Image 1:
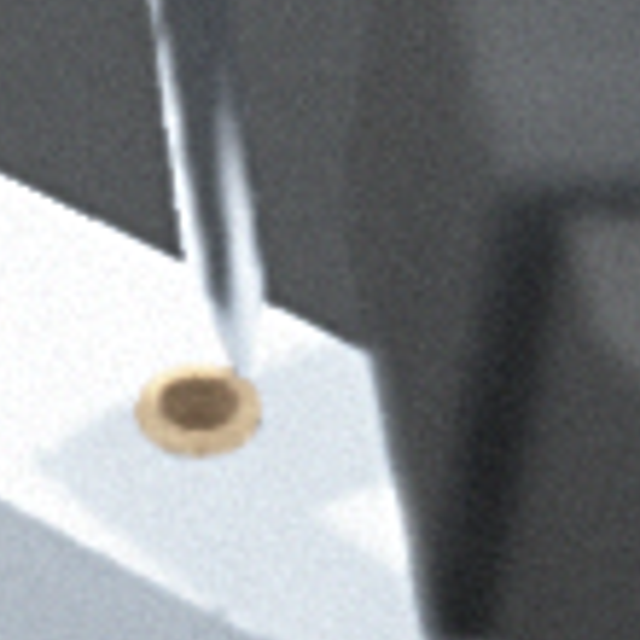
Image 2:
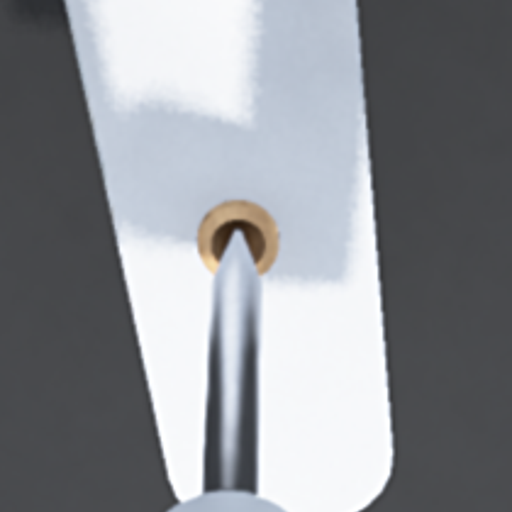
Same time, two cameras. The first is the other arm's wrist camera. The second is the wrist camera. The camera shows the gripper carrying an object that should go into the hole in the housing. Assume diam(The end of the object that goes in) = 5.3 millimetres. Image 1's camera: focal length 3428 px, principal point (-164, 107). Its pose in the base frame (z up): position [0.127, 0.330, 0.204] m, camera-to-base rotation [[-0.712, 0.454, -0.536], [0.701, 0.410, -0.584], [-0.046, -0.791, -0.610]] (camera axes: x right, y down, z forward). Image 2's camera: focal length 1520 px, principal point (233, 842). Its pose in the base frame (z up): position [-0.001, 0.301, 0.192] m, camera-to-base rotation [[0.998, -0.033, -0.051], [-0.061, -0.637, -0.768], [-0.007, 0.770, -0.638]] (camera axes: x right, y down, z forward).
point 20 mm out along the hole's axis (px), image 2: (236, 354)
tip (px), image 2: (238, 233)
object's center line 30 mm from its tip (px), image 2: (231, 463)
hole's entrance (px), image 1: (197, 402)
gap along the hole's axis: 5.0 mm
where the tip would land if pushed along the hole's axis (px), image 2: (238, 208)
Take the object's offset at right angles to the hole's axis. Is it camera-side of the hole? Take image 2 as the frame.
Yes.
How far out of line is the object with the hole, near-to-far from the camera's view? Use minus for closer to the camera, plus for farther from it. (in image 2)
-4.0 mm
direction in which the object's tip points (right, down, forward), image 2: [0.02, -0.88, 0.47]
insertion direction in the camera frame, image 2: [0.01, -0.77, 0.64]
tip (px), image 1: (242, 376)
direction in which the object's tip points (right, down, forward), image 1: [0.17, 0.87, 0.47]
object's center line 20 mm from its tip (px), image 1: (207, 115)
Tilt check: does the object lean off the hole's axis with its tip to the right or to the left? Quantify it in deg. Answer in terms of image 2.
right, 1 degree
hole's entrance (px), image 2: (238, 245)
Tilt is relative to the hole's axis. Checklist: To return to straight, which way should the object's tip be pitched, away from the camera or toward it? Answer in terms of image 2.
The tip should be pitched 12° away from the camera.
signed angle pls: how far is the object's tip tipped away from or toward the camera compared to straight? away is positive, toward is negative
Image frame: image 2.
-12°
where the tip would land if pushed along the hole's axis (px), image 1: (240, 431)
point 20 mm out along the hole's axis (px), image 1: (203, 173)
